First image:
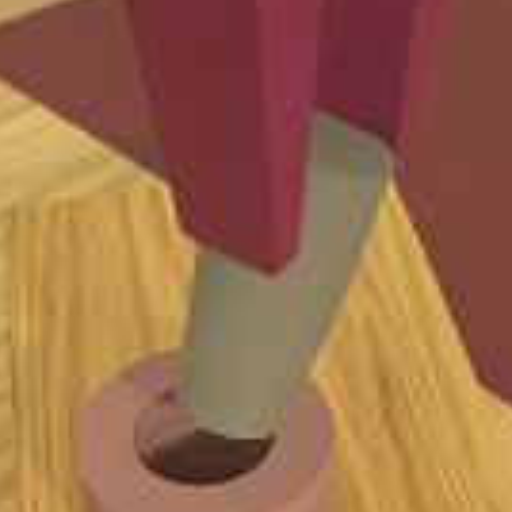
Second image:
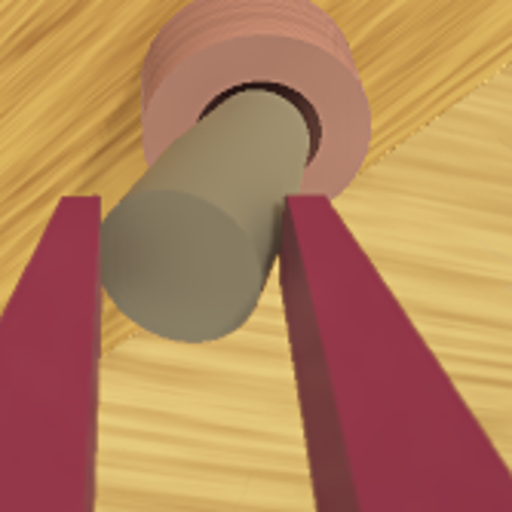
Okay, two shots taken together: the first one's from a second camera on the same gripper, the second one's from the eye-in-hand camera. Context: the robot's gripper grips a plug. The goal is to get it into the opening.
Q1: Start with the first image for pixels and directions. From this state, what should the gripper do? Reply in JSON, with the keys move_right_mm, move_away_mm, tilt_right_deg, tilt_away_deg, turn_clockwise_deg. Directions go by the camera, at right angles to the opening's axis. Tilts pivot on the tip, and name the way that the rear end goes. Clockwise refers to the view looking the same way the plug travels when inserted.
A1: {"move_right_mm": -2.9, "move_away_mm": 1.8, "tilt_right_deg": -19, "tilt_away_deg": -11, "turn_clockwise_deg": 0}
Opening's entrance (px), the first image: (203, 432)
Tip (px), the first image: (229, 405)
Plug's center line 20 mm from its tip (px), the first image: (283, 235)
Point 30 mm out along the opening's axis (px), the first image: (181, 203)
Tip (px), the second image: (260, 137)
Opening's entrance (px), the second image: (257, 136)
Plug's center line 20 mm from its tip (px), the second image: (209, 217)
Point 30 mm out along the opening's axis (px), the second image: (285, 304)
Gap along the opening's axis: 5.3 mm
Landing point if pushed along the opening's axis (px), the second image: (255, 113)
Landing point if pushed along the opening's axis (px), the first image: (232, 441)
